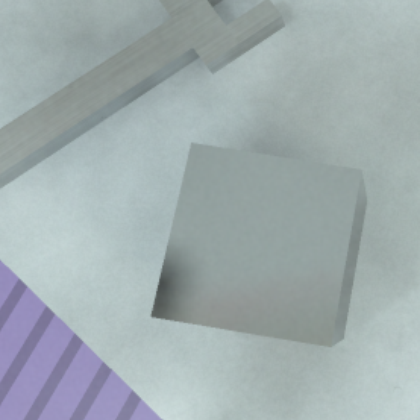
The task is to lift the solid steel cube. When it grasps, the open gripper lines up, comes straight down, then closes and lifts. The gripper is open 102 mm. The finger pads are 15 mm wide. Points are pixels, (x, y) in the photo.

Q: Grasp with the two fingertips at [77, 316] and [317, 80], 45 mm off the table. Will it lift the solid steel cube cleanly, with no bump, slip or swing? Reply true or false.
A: false
